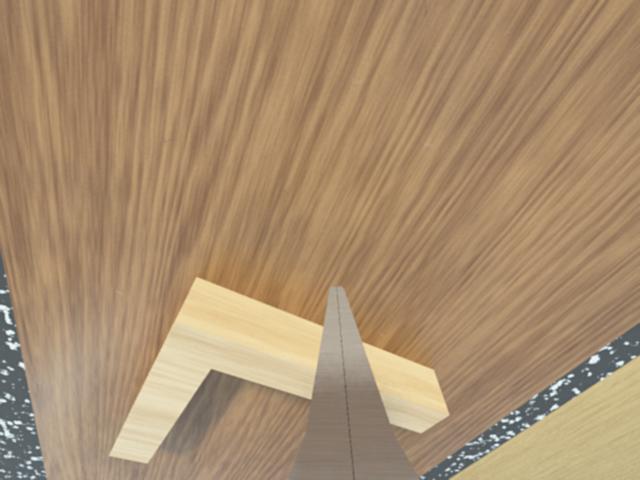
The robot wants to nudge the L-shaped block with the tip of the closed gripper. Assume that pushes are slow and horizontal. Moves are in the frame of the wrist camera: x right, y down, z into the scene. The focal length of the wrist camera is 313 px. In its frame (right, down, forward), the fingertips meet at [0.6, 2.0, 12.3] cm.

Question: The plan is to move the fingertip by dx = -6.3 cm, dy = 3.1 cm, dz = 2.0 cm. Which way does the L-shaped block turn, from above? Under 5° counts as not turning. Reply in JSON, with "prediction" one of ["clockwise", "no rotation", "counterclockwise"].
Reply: {"prediction": "counterclockwise"}

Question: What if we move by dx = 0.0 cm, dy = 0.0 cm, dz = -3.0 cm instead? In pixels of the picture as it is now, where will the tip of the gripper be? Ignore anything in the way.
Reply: [341, 308]

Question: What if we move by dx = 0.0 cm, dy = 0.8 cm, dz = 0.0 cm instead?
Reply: [336, 311]

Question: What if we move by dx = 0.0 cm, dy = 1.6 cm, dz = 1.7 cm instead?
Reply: [334, 320]
